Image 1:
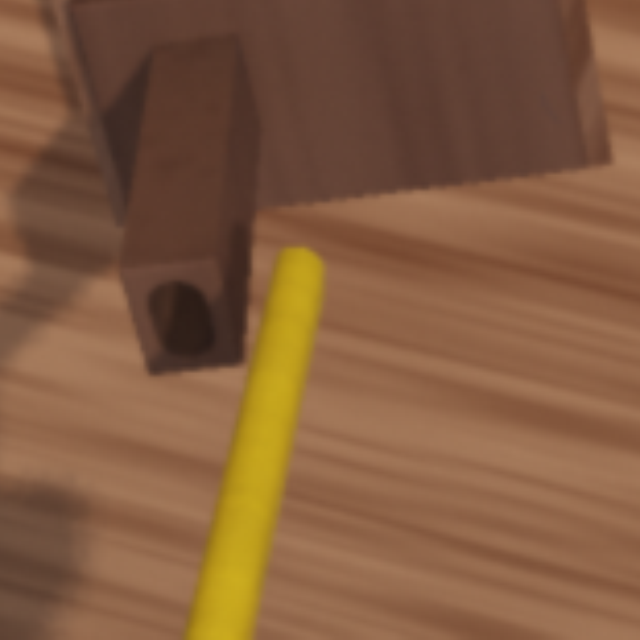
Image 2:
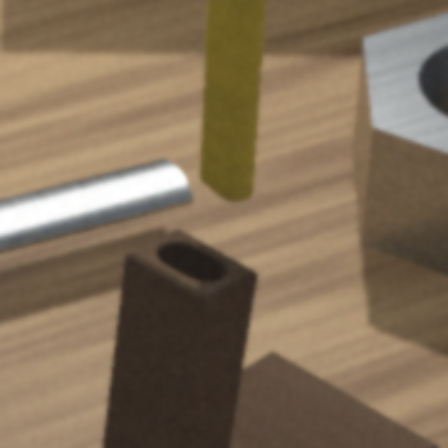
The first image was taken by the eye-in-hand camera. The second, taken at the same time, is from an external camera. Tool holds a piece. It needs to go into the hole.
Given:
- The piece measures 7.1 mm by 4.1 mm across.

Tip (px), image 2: (226, 185)
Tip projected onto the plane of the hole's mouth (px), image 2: (223, 206)
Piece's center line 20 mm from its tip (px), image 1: (256, 467)
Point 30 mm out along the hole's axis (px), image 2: (228, 7)
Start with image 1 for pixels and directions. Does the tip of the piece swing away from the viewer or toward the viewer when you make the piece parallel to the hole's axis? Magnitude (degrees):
Away, 2°
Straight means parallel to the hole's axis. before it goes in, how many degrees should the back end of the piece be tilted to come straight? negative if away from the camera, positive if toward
+2°
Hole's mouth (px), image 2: (192, 261)
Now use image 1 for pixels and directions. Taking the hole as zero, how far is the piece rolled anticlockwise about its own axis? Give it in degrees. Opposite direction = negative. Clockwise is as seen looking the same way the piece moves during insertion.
-13
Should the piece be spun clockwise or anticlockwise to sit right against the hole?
anticlockwise
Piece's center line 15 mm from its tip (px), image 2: (232, 72)
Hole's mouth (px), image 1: (181, 321)
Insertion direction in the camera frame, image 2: [-0.16, 0.82, 0.55]
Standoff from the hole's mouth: 2.7 mm
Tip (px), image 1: (299, 279)
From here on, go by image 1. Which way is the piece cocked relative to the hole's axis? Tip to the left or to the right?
Right
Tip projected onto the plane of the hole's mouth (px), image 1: (300, 257)
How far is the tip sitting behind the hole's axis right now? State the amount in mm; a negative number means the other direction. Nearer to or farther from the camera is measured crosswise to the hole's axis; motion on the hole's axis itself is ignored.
-7.9
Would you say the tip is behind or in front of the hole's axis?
In front
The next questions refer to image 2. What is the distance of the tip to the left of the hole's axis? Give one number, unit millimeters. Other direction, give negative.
-2.4
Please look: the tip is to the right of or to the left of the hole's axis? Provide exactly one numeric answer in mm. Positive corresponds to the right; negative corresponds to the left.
2.4
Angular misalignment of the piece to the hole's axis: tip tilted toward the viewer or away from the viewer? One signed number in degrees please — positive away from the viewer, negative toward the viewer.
6
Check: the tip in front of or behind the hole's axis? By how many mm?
Behind, 12.1 mm
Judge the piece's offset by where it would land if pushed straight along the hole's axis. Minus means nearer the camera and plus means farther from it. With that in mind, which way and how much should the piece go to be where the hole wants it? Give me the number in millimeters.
-12.1 mm
